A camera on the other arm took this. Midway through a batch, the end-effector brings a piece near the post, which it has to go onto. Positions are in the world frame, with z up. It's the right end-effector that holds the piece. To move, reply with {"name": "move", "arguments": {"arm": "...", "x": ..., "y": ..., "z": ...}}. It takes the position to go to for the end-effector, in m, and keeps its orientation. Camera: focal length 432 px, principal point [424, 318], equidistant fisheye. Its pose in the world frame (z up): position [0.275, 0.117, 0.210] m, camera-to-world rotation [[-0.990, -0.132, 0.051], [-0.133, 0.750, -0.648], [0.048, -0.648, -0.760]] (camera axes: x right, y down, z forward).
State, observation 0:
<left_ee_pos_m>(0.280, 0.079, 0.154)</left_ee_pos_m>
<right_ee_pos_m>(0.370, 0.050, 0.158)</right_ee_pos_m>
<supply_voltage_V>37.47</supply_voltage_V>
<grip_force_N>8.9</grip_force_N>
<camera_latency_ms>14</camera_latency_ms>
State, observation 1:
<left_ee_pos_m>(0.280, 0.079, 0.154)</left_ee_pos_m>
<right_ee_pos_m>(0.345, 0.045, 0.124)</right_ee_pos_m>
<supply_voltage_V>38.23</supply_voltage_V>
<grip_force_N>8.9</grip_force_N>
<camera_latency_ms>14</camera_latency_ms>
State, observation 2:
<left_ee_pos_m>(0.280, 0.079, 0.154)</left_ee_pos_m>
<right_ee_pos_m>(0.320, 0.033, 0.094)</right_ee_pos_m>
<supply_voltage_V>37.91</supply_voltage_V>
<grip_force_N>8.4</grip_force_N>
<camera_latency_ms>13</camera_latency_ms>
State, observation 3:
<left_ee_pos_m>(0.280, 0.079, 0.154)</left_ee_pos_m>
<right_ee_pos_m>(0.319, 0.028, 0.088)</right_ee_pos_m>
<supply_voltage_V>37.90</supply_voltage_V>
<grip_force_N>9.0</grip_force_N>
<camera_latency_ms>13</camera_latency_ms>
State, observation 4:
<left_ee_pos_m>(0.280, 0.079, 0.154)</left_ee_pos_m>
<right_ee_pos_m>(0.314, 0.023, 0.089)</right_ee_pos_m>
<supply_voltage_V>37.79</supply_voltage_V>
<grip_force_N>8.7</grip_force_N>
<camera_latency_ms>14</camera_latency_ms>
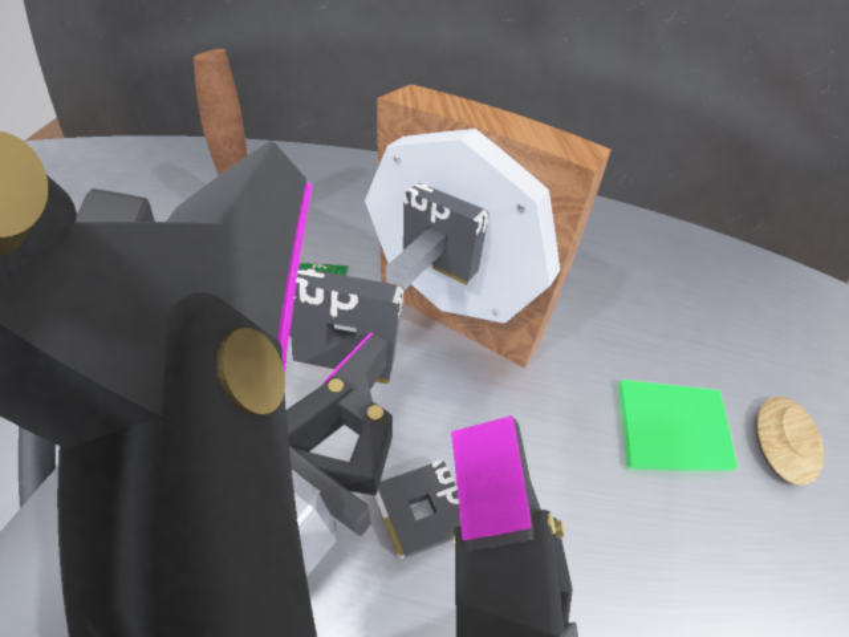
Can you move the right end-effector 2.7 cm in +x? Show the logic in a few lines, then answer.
Now at (0.314, 0.023, 0.089)
Move by (0.027, 0.000, 0.000)
x: 0.314 + 0.027 = 0.341
y: 0.023 + 0.000 = 0.023
z: 0.089 + 0.000 = 0.089
=> {"name": "move", "arguments": {"arm": "right", "x": 0.341, "y": 0.023, "z": 0.089}}
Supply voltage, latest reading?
37.79 V
